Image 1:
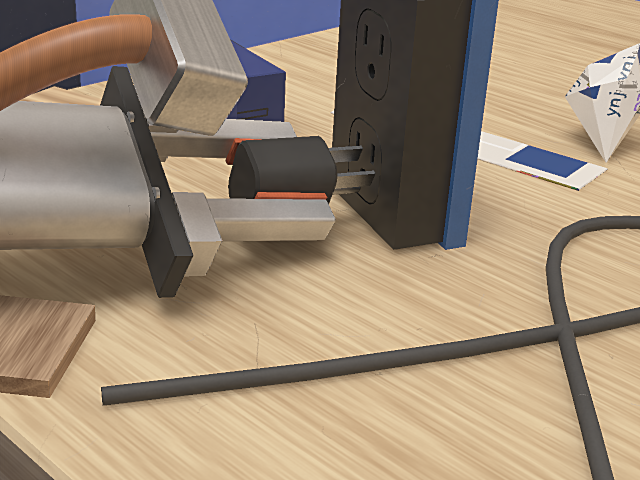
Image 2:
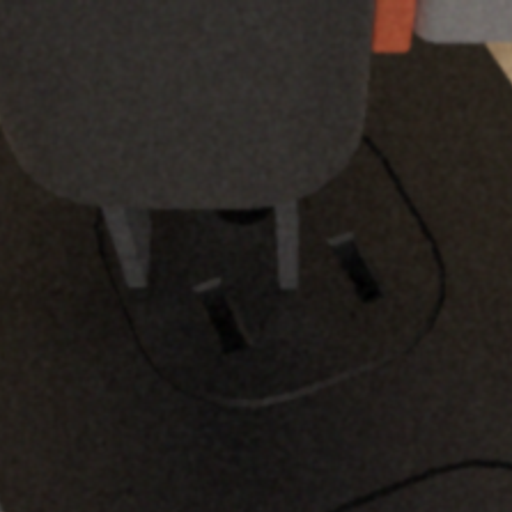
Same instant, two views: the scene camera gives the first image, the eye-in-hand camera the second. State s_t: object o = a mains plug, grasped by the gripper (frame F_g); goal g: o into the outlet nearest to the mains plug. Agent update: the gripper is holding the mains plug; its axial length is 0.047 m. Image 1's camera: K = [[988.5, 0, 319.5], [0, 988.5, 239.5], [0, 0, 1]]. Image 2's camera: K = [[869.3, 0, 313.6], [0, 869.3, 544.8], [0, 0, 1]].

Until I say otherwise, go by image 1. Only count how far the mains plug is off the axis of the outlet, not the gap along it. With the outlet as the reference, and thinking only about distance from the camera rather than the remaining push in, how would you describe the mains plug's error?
Closer to the camera than the target

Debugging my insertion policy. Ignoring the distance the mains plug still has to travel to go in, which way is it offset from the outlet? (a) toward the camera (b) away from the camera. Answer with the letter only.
a

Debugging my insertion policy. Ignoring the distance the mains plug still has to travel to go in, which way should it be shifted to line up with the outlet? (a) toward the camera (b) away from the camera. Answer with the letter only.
b

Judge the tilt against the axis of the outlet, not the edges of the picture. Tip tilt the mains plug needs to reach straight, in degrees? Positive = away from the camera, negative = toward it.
-2.1°

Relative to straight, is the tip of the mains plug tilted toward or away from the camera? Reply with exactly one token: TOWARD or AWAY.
AWAY

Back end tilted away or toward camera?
toward

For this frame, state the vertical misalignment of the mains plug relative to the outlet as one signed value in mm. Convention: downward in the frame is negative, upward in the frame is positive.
-5.2 mm

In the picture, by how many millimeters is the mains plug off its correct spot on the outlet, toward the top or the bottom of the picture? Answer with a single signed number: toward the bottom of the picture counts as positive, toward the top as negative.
+5.2 mm

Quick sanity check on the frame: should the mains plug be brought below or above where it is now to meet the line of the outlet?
Above

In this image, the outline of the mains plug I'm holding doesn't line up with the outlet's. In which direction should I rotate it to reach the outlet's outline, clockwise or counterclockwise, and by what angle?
Counterclockwise, 23.3°.

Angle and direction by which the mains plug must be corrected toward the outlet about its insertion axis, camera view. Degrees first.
23.3° counterclockwise

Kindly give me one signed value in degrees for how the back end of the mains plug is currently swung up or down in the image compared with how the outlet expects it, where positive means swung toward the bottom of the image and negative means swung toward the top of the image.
-2.3°

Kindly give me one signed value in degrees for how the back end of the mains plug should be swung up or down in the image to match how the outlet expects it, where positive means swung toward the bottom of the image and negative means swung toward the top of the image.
+2.3°

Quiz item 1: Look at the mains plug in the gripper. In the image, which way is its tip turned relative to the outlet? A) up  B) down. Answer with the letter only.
B
